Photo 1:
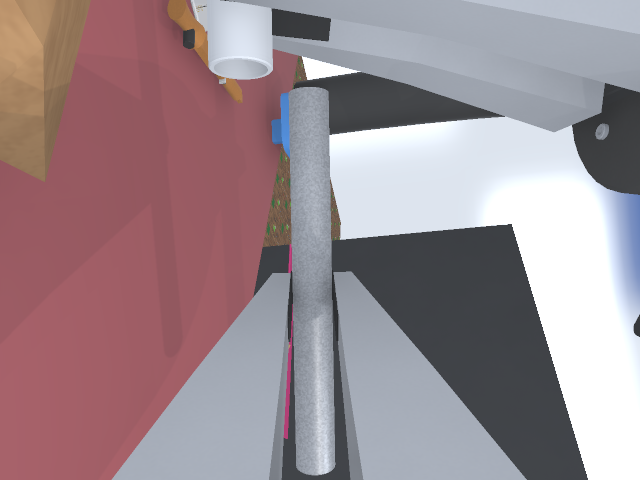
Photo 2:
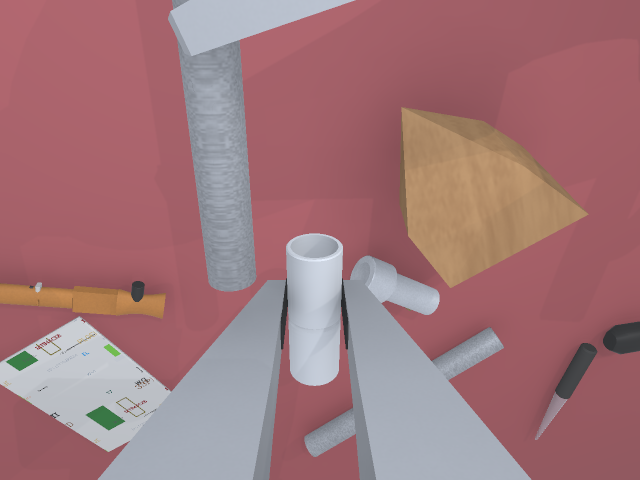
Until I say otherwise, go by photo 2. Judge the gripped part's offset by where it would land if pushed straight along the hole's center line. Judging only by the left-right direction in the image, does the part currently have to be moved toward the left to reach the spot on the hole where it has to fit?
No
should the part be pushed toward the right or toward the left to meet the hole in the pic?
toward the right
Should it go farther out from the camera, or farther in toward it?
Farther out from the camera, 16.8 mm.
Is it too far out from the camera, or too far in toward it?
Too far in toward the camera, 16.8 mm.
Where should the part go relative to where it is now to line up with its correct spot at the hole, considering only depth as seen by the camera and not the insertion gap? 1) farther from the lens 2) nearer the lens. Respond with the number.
1
